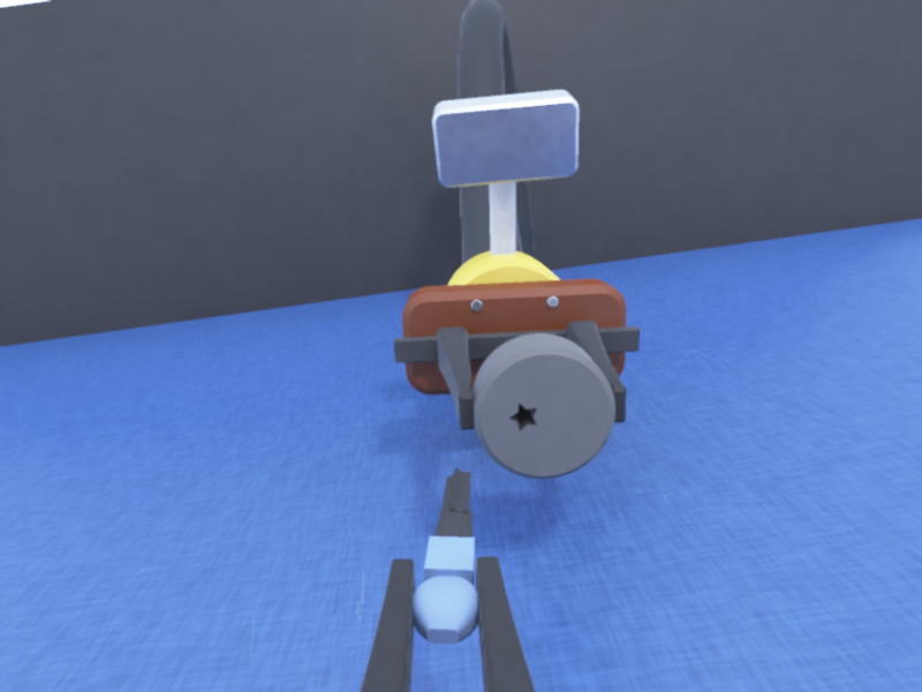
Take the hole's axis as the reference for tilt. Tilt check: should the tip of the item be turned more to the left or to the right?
left
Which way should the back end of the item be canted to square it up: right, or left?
It should be canted right.
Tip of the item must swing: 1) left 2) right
1
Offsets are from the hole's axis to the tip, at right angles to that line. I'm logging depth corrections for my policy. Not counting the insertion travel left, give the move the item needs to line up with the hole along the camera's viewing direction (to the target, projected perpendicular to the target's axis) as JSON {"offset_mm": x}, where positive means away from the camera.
{"offset_mm": -4.8}
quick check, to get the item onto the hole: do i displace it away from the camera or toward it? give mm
toward the camera, 4.8 mm
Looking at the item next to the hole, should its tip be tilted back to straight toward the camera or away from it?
Its tip should be tilted back away from the camera.
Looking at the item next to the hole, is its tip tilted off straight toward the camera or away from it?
Its tip is tilted off toward the camera.
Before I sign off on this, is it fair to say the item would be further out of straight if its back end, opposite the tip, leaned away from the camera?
Yes
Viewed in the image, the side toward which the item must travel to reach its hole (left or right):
Right
